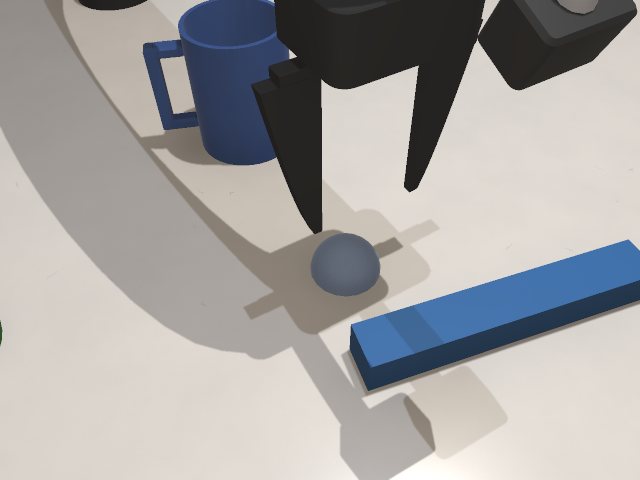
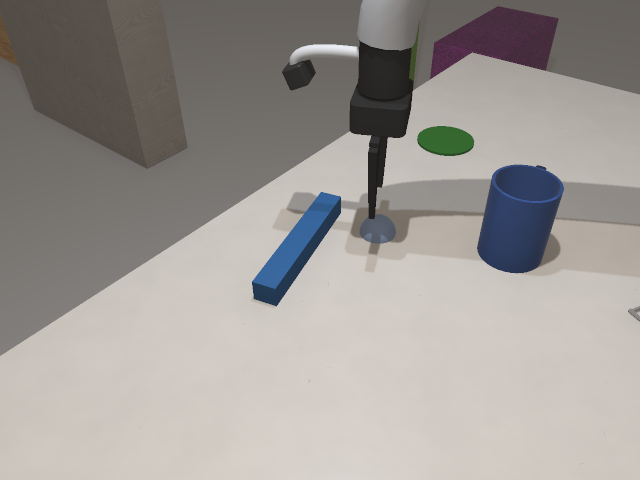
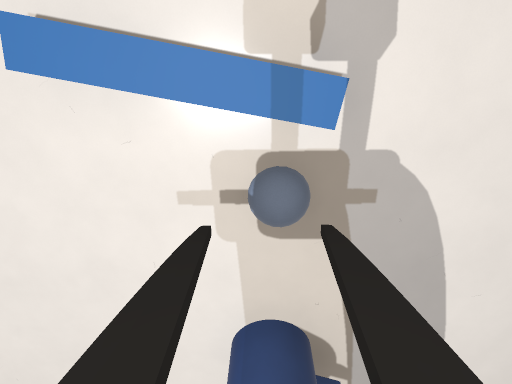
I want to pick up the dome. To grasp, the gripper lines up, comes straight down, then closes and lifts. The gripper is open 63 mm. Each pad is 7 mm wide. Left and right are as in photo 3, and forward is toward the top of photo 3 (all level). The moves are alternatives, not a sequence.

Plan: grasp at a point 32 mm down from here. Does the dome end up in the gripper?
No.

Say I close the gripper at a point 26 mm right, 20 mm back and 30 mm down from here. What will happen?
The fingers miss it, and close on air.

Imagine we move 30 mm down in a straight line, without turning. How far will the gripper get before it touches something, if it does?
All the way
